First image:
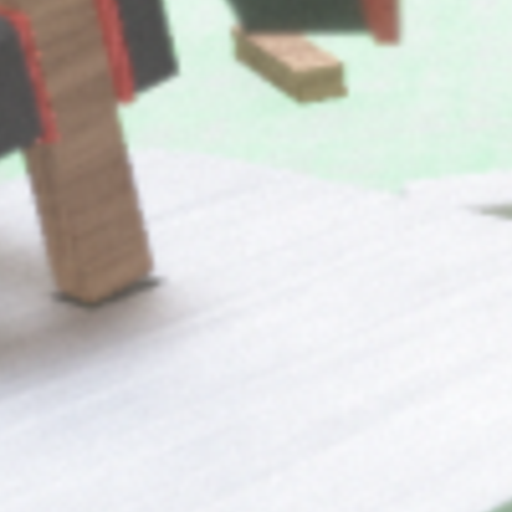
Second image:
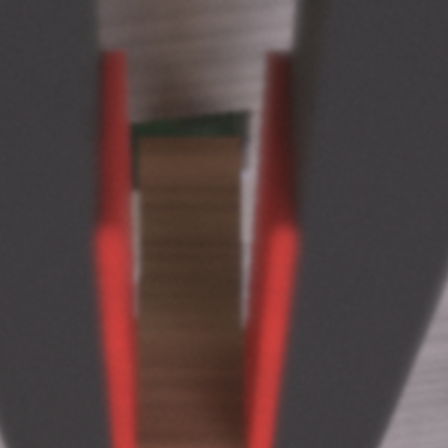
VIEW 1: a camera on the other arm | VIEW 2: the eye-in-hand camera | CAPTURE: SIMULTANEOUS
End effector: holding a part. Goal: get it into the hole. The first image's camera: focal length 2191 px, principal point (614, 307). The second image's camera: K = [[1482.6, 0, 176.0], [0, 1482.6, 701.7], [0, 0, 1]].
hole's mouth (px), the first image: (108, 288)
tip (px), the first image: (106, 280)
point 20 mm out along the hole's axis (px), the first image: (81, 96)
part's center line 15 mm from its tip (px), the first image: (73, 145)
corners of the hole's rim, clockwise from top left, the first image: (49, 295), (123, 269), (166, 281), (92, 308)
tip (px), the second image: (189, 160)
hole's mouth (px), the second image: (189, 151)
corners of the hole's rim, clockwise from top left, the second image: (132, 126), (247, 112), (243, 174), (135, 187)
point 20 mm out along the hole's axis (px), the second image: (228, 351)
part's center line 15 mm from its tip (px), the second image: (190, 317)
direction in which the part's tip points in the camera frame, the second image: [0.00, -0.95, 0.32]
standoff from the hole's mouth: 0.9 mm
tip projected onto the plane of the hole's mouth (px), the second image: (188, 151)
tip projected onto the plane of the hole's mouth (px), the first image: (107, 288)
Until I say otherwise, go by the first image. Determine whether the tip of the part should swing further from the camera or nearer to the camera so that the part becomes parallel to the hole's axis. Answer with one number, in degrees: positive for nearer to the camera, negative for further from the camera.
7.9
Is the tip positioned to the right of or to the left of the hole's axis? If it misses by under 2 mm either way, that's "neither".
neither
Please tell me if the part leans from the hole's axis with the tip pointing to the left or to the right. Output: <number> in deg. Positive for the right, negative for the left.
4.9
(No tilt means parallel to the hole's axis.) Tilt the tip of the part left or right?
Left
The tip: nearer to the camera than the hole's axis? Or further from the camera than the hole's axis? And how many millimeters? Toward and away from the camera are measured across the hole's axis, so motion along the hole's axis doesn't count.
nearer, 0.1 mm
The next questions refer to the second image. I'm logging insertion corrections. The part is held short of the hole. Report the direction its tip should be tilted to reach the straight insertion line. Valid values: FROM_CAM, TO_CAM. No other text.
FROM_CAM
